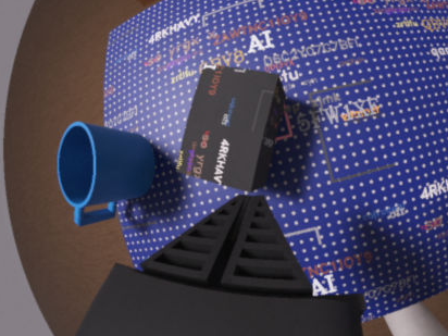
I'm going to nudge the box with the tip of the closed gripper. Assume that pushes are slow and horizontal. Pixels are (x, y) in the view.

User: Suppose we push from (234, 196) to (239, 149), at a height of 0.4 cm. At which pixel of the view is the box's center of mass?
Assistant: (235, 129)

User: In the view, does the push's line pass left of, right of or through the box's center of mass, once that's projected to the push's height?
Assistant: Through it

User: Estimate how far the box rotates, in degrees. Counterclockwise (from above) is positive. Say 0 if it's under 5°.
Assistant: 0
